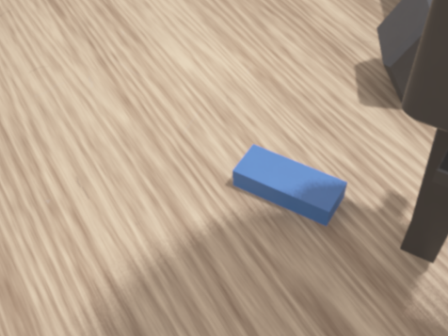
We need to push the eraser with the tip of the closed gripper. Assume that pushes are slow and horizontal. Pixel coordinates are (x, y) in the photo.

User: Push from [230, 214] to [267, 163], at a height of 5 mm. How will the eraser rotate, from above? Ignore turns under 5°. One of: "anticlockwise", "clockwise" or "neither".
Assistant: clockwise

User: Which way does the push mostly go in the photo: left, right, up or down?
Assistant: up
